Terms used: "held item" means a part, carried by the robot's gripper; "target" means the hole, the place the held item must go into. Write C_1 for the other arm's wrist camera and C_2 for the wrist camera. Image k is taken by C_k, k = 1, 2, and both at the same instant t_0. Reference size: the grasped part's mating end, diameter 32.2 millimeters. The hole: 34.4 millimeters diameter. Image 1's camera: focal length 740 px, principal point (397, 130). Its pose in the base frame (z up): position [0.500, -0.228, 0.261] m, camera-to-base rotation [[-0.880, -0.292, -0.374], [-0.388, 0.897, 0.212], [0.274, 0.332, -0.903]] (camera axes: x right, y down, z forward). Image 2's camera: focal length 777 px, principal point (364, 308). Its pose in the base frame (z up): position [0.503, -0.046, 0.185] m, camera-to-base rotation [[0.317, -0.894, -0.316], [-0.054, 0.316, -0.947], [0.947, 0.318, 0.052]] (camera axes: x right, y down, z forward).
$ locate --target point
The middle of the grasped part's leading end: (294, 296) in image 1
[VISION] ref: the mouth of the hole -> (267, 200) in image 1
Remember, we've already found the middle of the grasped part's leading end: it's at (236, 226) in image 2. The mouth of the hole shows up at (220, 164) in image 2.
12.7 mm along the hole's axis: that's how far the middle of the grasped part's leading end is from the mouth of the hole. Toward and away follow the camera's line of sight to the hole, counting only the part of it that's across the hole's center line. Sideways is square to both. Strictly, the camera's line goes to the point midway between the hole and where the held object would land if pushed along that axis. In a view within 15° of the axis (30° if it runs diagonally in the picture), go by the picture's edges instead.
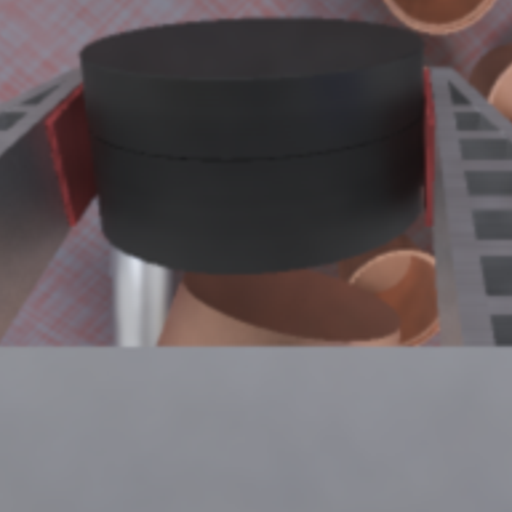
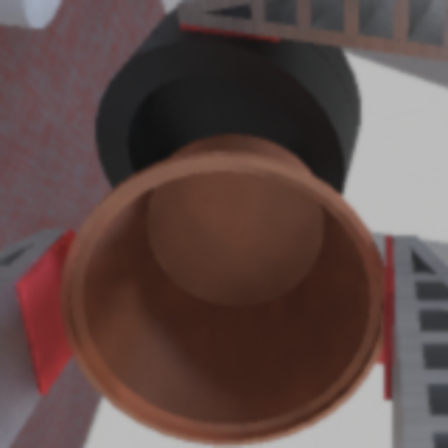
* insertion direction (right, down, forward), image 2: [0.12, -0.66, 0.75]
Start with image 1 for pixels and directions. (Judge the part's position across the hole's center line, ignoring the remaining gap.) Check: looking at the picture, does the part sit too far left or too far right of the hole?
Too far right
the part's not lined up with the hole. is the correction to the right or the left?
to the left
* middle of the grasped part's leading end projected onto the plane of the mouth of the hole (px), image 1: (290, 216)
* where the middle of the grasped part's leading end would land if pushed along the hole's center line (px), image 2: (253, 186)
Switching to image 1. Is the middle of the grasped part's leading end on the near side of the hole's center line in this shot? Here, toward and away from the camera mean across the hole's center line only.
yes
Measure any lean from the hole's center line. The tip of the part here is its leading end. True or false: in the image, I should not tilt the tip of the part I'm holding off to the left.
False
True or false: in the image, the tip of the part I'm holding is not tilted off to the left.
True
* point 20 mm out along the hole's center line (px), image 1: (273, 319)
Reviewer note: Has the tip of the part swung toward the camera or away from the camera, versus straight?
The tip has swung 11° away from the camera.
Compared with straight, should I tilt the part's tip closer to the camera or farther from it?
Closer to the camera.
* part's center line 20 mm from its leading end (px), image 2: (233, 274)
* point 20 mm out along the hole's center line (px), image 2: (188, 227)
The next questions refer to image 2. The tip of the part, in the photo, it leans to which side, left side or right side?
left
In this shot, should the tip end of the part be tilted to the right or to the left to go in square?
It should be tilted to the right.
